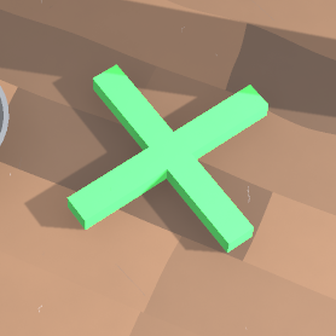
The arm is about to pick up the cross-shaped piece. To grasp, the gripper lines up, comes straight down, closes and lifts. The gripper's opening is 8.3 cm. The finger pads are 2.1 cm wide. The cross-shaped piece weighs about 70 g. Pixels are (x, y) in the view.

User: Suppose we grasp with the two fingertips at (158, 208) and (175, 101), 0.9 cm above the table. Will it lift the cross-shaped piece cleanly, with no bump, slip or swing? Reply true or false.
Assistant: true
